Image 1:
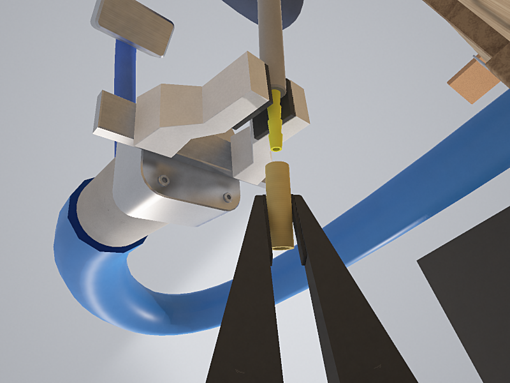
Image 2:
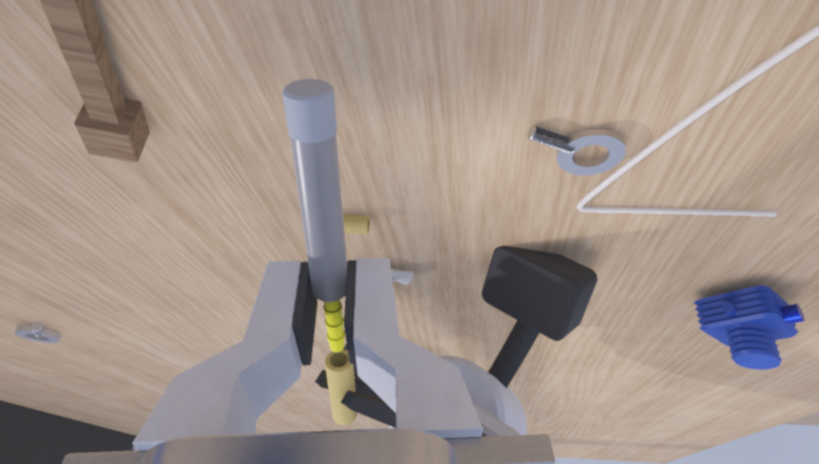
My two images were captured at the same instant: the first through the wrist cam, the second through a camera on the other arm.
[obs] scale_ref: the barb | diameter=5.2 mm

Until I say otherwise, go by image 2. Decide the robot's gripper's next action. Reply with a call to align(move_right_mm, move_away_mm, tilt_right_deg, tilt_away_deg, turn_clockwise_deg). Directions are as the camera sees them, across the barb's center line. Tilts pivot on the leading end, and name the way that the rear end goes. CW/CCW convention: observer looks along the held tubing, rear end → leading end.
align(0.0, 0.0, 0, 0, 0)
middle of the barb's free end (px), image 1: [276, 149]
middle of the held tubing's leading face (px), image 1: [277, 165]
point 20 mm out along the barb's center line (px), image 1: [278, 204]
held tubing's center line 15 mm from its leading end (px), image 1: [279, 207]
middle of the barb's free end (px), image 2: [337, 346]
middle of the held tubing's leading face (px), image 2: [338, 359]
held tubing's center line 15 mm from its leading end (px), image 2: [342, 389]
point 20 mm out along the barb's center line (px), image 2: [341, 387]
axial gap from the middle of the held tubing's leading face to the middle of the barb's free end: 6.2 mm
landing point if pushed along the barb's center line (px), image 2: [337, 346]
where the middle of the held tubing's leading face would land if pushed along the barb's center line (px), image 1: [276, 149]
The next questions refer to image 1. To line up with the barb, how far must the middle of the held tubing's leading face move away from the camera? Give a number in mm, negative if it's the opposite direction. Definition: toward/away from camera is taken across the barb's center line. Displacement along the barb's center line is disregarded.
0.0
